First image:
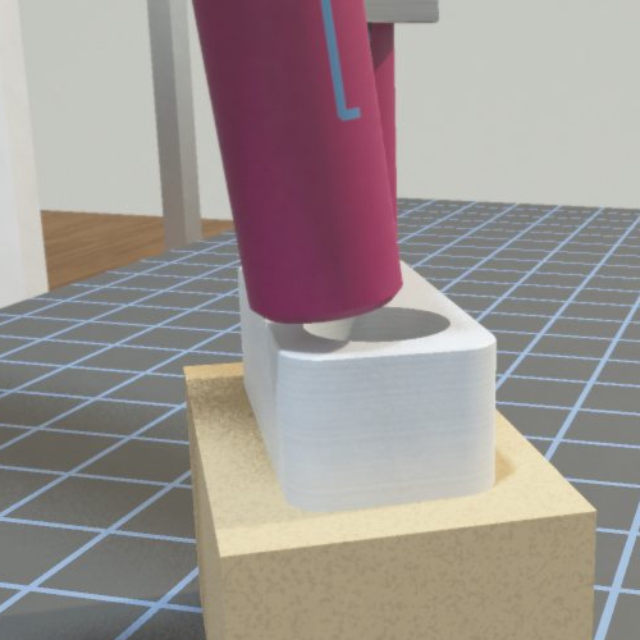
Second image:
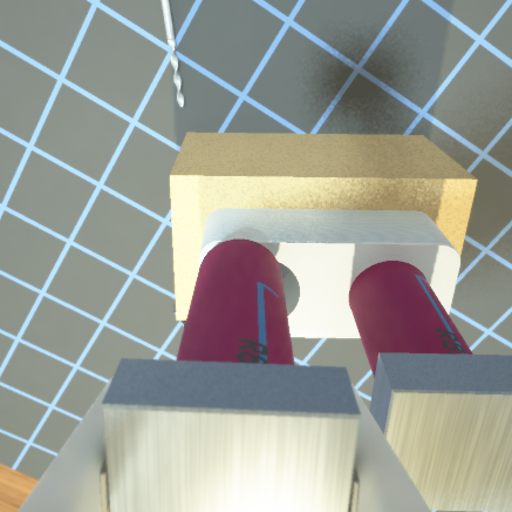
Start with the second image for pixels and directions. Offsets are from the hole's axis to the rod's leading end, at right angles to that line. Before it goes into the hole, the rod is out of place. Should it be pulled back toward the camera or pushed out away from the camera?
Pushed out
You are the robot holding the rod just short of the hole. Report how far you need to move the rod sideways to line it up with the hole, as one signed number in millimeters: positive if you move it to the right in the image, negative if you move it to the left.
+7 mm
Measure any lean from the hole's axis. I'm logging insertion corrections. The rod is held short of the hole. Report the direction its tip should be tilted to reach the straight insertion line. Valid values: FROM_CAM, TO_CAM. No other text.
TO_CAM
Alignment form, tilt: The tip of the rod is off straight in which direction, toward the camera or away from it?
The tip is off straight by 7° away from the camera.
